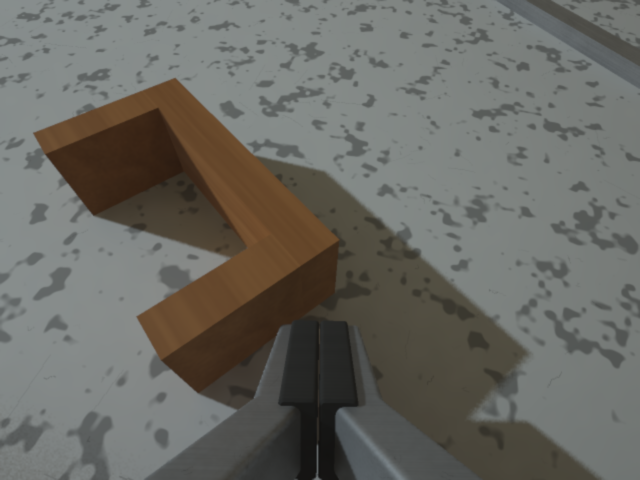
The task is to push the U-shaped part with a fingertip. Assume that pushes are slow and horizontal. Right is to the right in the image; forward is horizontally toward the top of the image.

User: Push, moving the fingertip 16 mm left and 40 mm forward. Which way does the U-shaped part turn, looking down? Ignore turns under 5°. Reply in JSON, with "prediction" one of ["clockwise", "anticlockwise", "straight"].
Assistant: {"prediction": "anticlockwise"}

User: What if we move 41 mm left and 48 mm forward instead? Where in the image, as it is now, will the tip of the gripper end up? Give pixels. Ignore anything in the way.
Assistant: [200, 213]

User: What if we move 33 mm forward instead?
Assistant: [319, 249]

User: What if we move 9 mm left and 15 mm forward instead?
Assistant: [288, 299]
